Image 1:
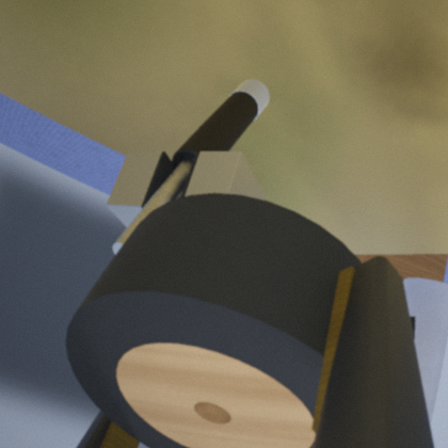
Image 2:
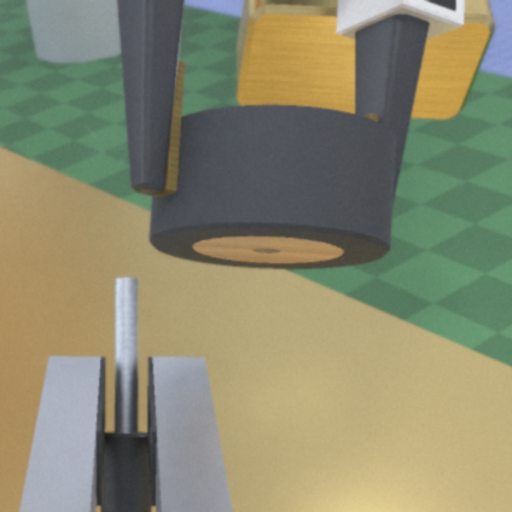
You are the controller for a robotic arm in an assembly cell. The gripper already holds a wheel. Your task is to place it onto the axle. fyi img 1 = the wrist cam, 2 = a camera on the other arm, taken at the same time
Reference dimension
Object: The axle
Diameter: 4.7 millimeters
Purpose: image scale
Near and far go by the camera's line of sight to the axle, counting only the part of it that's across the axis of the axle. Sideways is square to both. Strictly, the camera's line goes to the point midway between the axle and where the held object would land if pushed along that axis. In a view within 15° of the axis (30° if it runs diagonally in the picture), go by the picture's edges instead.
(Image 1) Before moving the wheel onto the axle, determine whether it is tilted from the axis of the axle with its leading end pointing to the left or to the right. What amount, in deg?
left, 1°

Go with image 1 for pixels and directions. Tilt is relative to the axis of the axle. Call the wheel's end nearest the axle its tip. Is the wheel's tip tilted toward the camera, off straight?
No.

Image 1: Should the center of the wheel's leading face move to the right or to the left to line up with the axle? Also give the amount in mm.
left, 23.9 mm

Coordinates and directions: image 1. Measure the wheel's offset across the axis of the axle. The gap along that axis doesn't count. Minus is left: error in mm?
23.9 mm

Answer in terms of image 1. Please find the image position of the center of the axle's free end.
(123, 252)

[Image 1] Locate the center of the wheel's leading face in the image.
(248, 307)

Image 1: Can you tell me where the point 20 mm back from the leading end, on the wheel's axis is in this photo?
(214, 407)

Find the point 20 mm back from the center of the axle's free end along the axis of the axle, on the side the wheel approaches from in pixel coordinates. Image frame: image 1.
(68, 331)

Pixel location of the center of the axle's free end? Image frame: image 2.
(127, 279)

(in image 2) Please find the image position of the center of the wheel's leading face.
(266, 250)

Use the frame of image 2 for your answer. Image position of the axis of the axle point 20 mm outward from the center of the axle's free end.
(127, 178)

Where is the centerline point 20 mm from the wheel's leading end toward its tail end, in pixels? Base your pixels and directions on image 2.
(272, 147)

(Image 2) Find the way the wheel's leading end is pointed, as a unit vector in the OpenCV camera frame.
[-0.07, 1.00, -0.06]

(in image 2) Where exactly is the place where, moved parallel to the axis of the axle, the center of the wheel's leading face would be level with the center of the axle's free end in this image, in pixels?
(266, 276)

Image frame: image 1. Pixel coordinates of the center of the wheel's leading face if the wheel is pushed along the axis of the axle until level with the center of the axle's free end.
(257, 287)

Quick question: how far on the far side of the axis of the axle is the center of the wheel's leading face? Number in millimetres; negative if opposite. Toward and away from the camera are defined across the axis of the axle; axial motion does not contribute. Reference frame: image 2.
-3.5
